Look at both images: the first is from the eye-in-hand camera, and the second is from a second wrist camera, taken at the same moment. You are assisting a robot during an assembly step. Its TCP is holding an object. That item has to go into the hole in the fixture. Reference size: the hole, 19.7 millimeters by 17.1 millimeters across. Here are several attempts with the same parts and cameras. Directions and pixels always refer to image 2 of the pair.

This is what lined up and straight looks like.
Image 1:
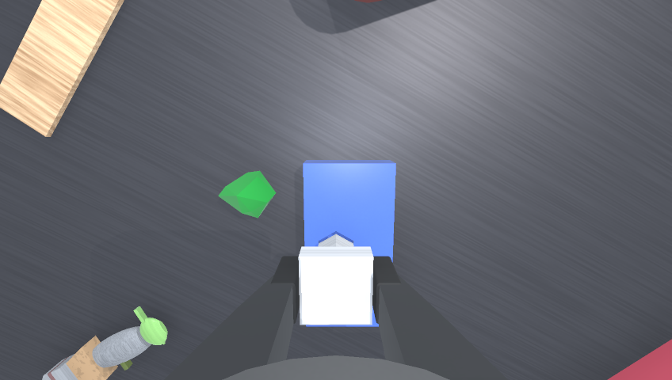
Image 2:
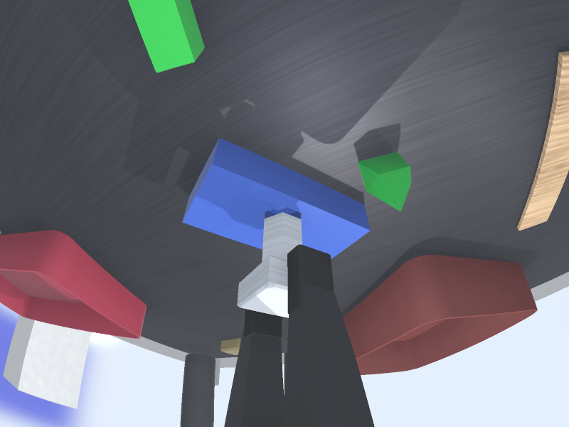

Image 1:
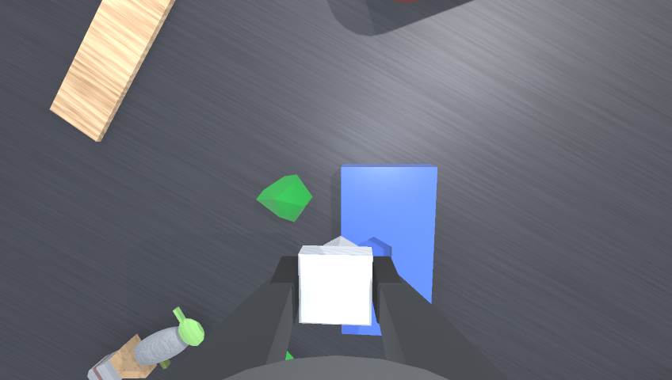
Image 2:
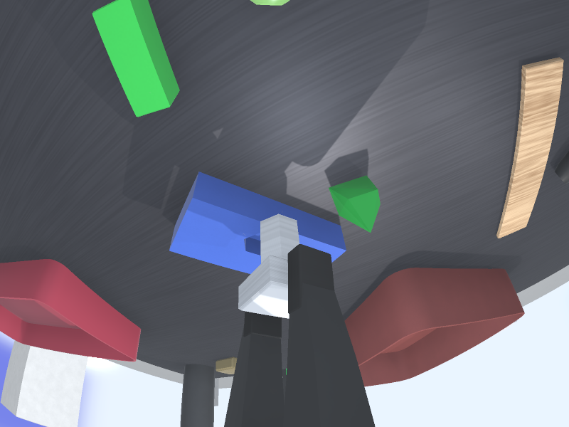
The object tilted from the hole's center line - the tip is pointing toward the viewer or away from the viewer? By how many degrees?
Toward, 1°
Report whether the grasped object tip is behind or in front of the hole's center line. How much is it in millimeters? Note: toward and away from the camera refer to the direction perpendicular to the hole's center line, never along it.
In front, 13.4 mm
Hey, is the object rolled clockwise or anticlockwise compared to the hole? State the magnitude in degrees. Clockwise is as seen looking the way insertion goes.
0°
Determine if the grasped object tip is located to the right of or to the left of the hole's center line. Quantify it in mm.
Right, 8.2 mm
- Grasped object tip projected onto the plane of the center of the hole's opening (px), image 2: (278, 227)
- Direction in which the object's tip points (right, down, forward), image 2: [-0.07, -0.74, 0.66]

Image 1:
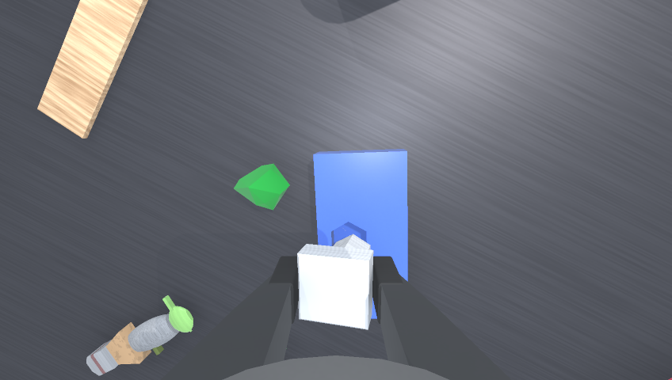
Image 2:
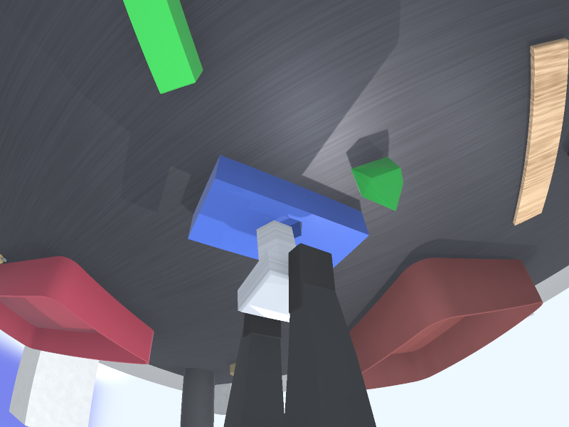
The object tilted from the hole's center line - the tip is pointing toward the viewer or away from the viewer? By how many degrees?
Away, 7°
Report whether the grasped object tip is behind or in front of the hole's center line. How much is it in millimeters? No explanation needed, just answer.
In front, 0.5 mm
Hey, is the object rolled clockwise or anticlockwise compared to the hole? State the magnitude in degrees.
Clockwise, 2°
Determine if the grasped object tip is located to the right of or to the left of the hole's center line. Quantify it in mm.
Left, 5.0 mm
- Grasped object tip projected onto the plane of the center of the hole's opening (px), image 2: (274, 229)
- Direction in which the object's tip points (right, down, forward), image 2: [-0.12, -0.61, 0.79]
